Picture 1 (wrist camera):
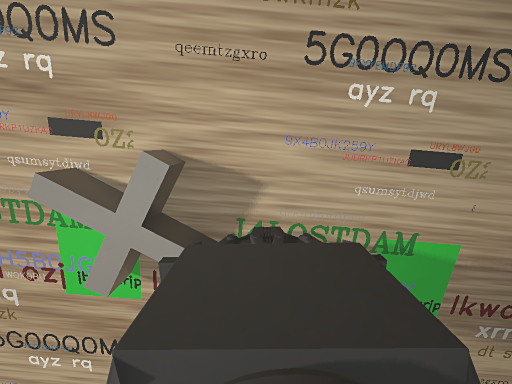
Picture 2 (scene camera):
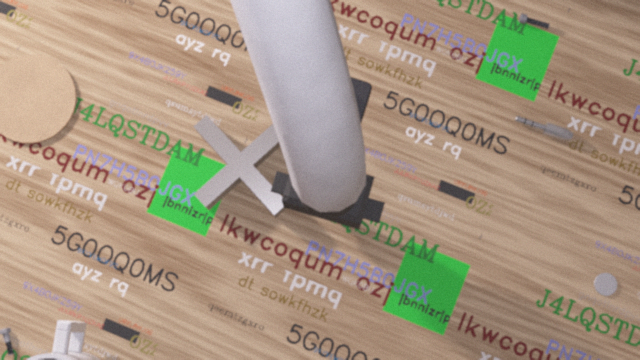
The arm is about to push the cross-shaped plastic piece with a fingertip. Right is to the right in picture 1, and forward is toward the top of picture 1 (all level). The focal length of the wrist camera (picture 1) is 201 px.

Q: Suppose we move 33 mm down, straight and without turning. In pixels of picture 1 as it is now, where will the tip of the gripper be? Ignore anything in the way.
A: (265, 217)

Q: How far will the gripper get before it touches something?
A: About 12 mm

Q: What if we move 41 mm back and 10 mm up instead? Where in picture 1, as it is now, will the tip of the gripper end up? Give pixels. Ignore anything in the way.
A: (266, 295)
